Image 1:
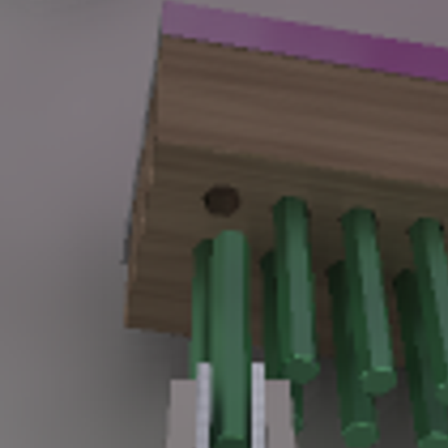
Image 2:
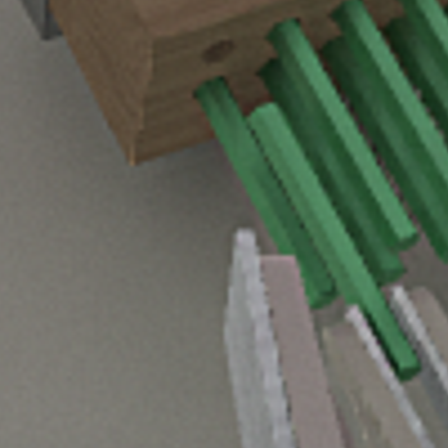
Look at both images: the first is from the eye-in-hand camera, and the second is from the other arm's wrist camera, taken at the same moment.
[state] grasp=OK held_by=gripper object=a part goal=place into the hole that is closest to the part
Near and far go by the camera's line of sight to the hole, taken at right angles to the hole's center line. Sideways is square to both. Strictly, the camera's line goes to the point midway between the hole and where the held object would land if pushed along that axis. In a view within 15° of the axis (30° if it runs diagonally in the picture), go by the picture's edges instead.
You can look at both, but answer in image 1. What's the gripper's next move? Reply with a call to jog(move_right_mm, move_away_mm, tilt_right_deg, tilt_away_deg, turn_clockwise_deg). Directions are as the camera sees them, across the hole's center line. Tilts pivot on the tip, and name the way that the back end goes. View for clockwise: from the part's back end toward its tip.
jog(-1.1, 0.4, 0, 0, 0)
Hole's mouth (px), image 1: [222, 200]
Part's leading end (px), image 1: [230, 243]
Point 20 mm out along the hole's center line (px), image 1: [221, 290]
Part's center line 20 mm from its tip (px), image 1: [230, 341]
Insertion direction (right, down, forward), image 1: [0.00, -0.63, 0.78]
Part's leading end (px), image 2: [262, 111]
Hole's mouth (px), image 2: [218, 51]
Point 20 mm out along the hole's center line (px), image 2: [288, 179]
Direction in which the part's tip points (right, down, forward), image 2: [-0.36, -0.82, 0.44]
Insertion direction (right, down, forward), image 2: [-0.36, -0.82, 0.44]
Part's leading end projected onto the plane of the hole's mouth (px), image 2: [226, 46]
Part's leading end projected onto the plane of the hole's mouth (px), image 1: [230, 198]
